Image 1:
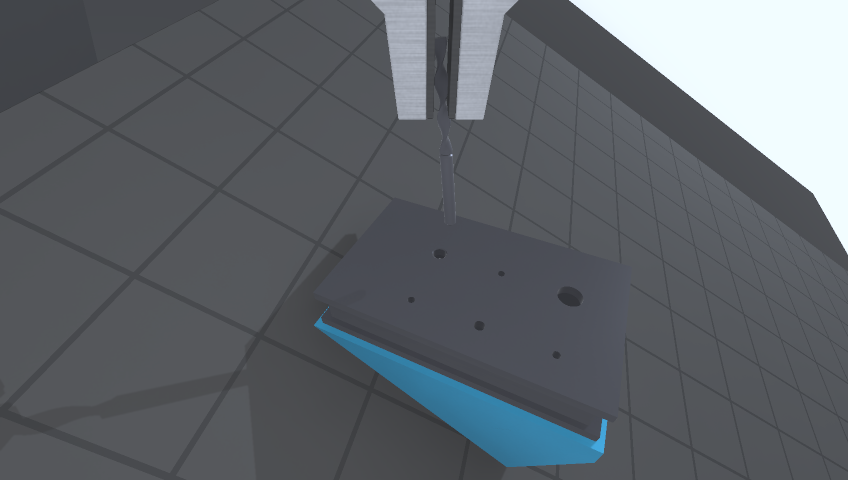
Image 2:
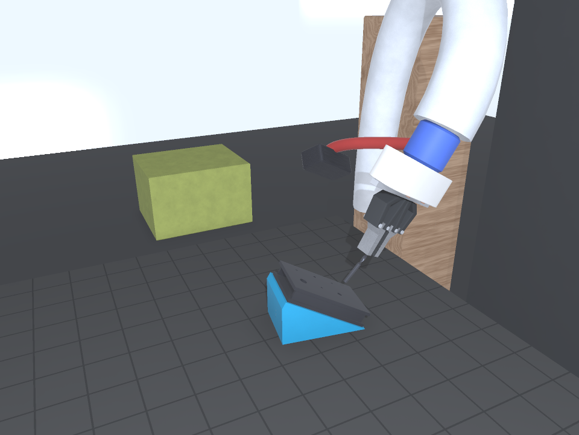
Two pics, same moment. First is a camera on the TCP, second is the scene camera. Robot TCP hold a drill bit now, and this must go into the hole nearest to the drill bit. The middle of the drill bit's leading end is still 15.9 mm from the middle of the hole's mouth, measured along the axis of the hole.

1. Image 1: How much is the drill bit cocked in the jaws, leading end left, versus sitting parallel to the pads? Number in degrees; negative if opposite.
-5
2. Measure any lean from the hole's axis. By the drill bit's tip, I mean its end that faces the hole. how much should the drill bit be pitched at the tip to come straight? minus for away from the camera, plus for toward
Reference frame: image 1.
-5°
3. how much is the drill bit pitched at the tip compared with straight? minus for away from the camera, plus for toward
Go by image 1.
+5°
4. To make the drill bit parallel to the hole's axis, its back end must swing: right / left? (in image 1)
Right
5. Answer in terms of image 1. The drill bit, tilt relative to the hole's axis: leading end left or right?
Right
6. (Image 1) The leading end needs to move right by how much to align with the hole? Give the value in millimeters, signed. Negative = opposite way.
-3
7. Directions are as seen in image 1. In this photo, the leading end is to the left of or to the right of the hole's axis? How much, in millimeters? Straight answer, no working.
Right, 3 mm
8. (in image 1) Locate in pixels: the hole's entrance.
(439, 253)
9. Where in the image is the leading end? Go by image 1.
(450, 222)
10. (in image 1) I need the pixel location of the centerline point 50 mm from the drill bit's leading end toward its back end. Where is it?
(440, 73)
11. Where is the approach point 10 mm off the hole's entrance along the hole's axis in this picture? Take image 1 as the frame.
(440, 234)
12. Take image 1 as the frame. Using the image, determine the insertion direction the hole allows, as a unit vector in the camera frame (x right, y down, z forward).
[0.00, 0.72, 0.69]
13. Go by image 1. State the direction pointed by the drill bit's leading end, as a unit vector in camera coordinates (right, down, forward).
[0.10, 0.78, 0.62]
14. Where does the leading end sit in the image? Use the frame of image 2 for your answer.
(344, 282)
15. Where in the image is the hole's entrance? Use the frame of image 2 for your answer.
(339, 294)
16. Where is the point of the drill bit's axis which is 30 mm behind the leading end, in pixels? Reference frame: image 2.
(361, 261)
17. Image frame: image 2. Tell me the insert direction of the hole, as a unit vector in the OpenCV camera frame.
[-0.47, 0.85, 0.22]
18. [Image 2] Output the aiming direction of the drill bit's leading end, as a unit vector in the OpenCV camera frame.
[-0.58, 0.79, 0.20]
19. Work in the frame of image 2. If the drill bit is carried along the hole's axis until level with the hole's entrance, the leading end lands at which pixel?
(337, 293)
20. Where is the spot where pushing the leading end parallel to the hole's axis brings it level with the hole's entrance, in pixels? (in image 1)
(448, 253)
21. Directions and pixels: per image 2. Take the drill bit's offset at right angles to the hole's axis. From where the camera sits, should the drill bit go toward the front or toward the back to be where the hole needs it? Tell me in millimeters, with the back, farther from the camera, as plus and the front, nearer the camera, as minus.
+3 mm
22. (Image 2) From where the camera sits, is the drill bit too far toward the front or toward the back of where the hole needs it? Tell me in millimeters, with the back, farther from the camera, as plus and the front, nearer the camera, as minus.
-3 mm
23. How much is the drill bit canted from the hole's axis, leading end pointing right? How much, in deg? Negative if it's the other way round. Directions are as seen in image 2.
-7
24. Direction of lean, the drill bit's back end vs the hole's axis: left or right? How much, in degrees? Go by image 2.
Right, 7 degrees
